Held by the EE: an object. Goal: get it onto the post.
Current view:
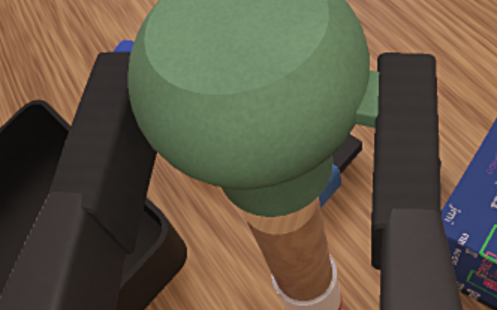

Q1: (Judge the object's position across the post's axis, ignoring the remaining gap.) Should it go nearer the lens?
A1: No
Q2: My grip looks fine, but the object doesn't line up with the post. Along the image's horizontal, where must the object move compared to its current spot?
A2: To the left of it.
